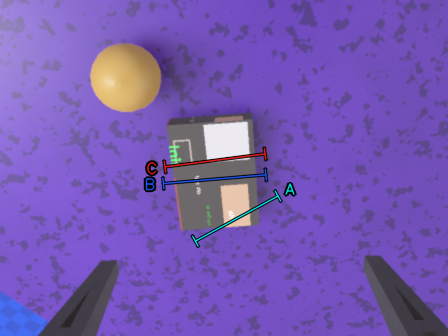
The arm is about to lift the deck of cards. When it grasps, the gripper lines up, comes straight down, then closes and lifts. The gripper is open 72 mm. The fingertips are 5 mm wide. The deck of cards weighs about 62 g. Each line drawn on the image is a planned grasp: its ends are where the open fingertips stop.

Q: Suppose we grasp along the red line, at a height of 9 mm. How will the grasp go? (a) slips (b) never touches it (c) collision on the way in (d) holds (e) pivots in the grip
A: d
